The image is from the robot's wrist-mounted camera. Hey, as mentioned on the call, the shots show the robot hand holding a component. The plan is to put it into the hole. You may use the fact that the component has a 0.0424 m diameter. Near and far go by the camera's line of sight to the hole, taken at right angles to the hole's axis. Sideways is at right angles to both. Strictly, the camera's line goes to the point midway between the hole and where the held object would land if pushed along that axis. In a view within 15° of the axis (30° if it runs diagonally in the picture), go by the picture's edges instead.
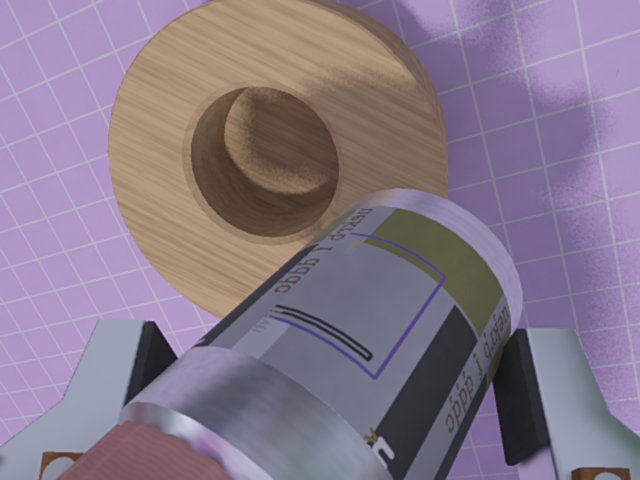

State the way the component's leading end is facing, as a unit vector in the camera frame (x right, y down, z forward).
[0.54, -0.49, 0.68]
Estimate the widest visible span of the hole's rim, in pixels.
159 px
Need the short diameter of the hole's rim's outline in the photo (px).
142 px
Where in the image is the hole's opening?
(260, 168)
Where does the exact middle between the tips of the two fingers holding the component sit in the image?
(333, 343)
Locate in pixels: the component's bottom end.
(421, 275)
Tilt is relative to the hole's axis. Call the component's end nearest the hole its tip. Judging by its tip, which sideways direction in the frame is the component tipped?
Right
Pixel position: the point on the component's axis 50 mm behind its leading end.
(281, 459)
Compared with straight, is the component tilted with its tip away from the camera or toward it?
It's tilted with its tip toward the camera.
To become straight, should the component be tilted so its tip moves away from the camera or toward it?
It should be tilted so its tip moves away from the camera.
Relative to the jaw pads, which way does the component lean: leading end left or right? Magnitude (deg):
Right, 31°
